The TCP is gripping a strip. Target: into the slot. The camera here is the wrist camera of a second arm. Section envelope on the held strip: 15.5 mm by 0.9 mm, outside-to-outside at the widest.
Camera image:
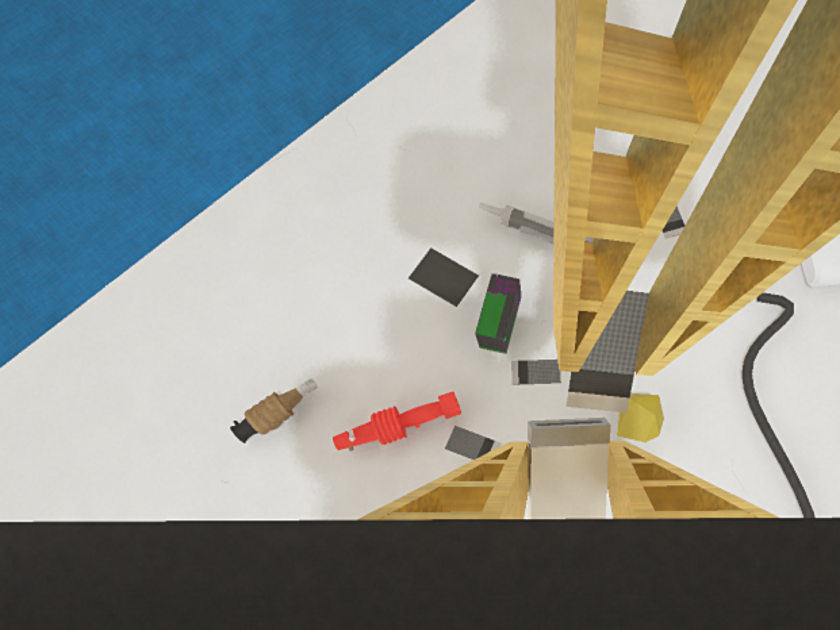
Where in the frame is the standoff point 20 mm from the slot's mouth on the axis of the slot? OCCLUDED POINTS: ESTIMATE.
(571, 344)

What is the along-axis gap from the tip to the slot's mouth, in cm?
0.4 cm

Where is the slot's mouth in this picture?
(569, 422)

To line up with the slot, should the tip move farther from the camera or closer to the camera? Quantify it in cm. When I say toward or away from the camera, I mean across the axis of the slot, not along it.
0.0 cm

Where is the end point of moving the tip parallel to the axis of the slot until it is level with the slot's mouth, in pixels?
(595, 423)

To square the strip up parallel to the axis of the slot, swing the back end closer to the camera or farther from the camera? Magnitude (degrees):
Farther, 2.9°

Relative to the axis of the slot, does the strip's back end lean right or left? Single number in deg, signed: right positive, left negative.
6.8

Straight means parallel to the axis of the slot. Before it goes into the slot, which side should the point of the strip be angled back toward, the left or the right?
It should be angled back toward the right.

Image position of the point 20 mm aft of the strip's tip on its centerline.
(610, 331)

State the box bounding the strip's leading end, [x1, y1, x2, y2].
[565, 405, 626, 412]

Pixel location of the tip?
(596, 409)

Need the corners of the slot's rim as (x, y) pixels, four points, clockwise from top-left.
(535, 422), (599, 419), (602, 422), (537, 425)

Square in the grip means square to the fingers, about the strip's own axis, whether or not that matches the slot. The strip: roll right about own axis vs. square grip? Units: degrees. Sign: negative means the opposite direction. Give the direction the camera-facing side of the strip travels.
-10.5
